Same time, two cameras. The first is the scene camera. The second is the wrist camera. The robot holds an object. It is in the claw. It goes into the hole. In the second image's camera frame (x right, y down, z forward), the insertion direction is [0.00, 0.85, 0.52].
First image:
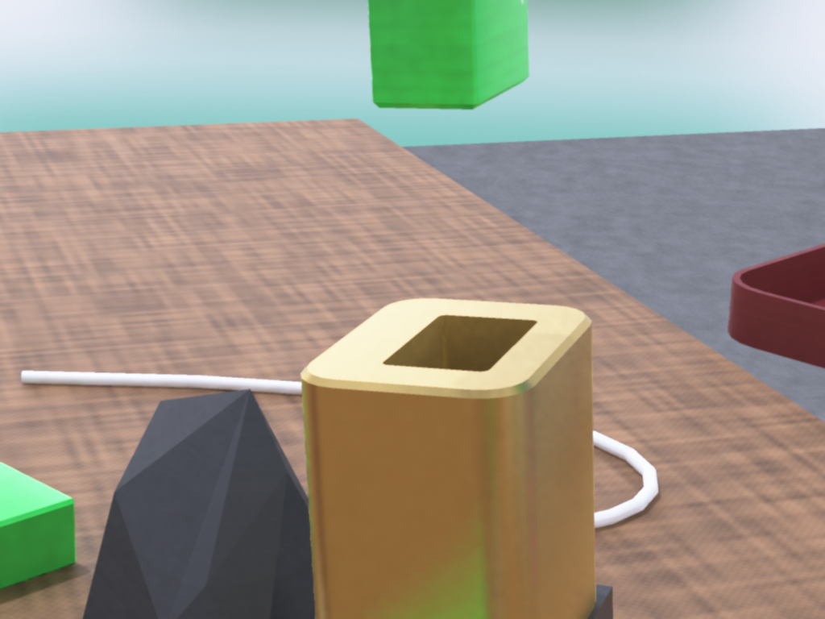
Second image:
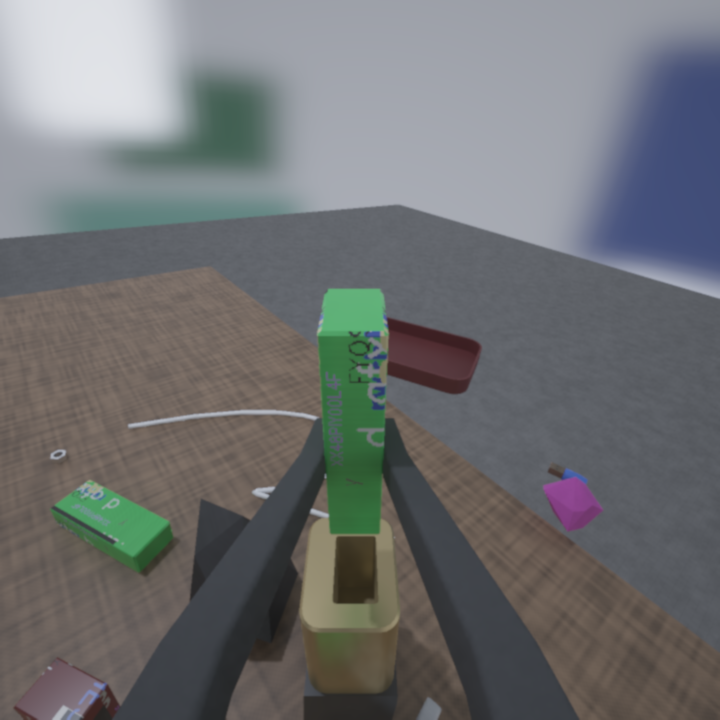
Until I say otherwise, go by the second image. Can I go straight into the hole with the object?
Yes. It's lined up and straight, so push it straight in.
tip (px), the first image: (453, 94)
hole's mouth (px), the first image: (462, 341)
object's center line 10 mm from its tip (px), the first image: (451, 31)
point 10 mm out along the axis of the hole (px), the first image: (460, 283)
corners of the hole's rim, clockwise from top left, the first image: (379, 364), (440, 314), (539, 320), (486, 372)
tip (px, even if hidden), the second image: (355, 501)
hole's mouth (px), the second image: (355, 567)
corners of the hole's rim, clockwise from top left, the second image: (335, 535), (376, 535), (378, 603), (332, 603)
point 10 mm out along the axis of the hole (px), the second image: (355, 552)
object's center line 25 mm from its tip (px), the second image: (354, 451)
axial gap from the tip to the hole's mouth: 41 mm
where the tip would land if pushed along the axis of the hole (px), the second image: (355, 567)
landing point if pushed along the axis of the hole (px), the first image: (462, 341)
